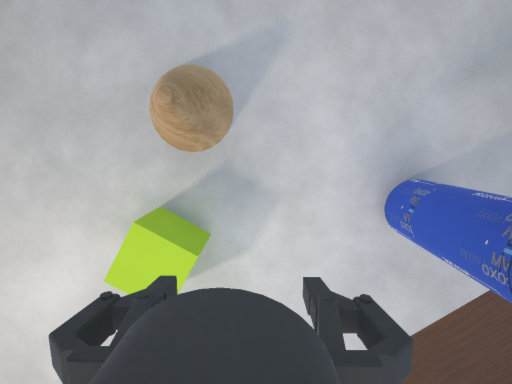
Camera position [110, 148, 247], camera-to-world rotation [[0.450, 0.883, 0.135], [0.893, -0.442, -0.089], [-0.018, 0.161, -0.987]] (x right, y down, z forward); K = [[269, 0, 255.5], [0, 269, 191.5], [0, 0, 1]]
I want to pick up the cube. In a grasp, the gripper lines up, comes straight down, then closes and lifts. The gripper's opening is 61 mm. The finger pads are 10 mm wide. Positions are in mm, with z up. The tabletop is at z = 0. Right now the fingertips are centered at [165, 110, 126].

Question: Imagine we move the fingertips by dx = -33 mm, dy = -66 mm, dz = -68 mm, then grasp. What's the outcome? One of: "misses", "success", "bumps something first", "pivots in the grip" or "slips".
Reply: misses
